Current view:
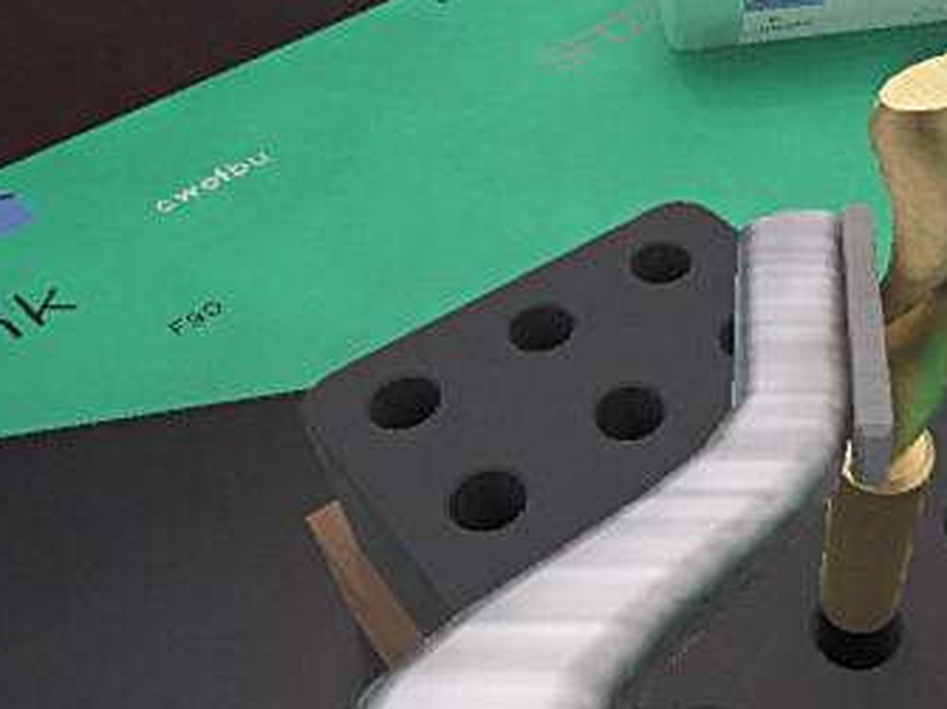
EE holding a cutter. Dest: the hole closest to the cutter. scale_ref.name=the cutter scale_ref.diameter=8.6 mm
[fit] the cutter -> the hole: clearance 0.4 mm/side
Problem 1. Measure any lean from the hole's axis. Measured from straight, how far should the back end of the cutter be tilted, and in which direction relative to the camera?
9.3°, away from the camera
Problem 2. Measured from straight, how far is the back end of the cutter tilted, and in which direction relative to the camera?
9.3°, toward the camera
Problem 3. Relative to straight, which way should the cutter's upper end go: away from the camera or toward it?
Its upper end should go away from the camera.
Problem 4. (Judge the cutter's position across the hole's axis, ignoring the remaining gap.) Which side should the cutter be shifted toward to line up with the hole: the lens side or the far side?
the lens side
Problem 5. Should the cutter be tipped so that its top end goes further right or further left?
left
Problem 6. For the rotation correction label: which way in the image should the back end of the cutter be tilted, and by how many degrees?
Left, 1.9°
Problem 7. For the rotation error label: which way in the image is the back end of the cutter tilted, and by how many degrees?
Right, 1.9°
